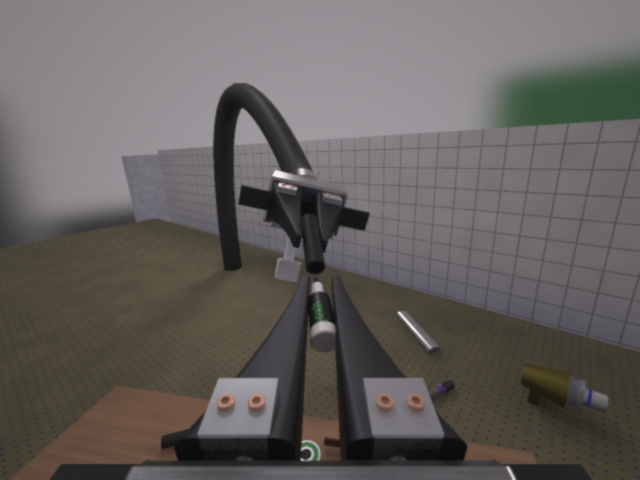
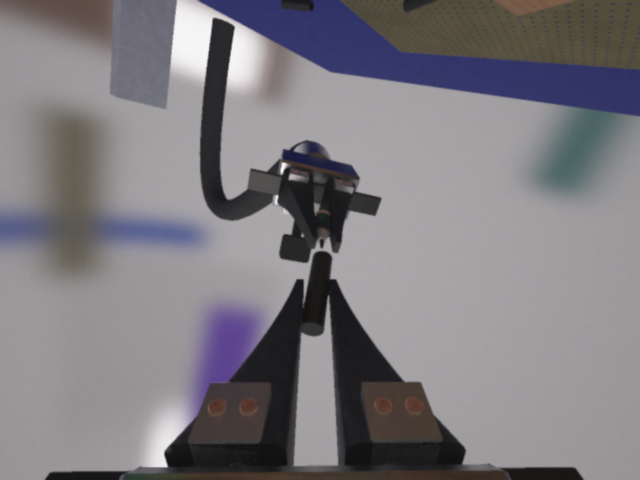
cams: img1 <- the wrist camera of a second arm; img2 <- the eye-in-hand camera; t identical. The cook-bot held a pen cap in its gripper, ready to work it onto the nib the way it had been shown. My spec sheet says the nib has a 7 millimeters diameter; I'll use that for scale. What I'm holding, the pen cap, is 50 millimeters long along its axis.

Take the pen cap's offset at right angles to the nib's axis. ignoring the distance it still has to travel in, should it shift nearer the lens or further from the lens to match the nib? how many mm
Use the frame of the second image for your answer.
nearer the lens, 1.2 mm
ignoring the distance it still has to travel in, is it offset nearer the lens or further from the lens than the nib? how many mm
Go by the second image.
further from the lens, 1.2 mm
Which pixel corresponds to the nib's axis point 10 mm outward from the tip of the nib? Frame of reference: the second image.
(321, 255)
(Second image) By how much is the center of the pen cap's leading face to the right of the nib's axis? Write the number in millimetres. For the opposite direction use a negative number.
+0.7
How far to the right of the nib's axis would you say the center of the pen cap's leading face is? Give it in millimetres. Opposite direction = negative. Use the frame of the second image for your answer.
+0.7
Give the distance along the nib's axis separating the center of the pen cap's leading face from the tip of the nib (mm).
11.0 mm
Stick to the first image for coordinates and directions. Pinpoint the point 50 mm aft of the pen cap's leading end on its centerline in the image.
(308, 220)
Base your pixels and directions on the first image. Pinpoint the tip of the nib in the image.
(315, 278)
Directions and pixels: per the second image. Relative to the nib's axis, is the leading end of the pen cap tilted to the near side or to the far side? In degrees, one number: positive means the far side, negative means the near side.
-15
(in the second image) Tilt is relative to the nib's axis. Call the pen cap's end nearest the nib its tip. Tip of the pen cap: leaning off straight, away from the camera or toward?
Toward
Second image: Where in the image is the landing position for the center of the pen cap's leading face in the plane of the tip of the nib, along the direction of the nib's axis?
(322, 248)
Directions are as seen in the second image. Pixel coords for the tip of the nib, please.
(321, 247)
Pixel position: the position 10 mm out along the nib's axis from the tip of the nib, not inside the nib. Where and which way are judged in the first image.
(314, 270)
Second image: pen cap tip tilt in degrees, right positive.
5
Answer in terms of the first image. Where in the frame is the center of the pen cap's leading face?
(315, 267)
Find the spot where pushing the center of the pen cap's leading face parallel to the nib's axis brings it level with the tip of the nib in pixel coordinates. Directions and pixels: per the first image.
(317, 277)
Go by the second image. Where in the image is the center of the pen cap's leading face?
(322, 257)
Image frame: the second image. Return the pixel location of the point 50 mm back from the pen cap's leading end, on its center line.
(311, 329)
